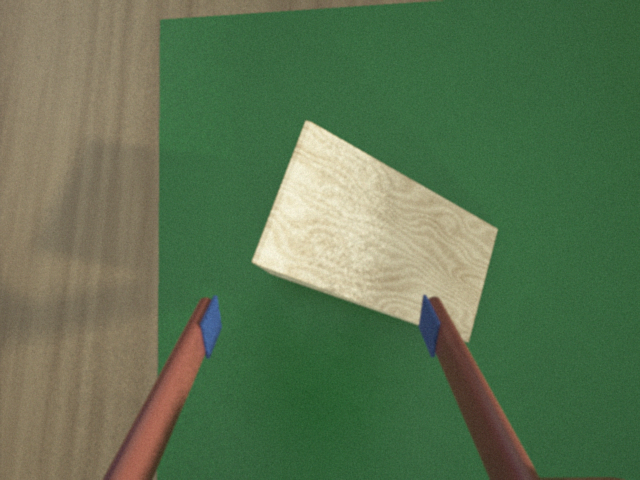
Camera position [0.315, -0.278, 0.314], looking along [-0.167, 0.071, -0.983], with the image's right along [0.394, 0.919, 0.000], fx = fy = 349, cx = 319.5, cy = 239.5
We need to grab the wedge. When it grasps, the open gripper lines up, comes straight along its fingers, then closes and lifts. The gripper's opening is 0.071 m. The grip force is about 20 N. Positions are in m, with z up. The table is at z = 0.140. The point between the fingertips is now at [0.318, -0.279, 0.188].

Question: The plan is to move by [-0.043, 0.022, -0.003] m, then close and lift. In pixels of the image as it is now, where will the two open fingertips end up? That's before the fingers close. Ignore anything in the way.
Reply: [236, 185] and [420, 184]

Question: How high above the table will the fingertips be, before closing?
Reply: 0.045 m

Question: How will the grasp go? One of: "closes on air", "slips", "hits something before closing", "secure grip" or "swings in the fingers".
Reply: slips

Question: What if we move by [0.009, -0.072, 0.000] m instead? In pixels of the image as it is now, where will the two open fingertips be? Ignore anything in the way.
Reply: [27, 424] and [239, 423]

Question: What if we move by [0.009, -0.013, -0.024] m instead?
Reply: [214, 343] and [385, 342]

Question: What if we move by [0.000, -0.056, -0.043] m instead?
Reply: [132, 358] and [285, 357]

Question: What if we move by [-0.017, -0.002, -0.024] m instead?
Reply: [217, 275] and [383, 275]
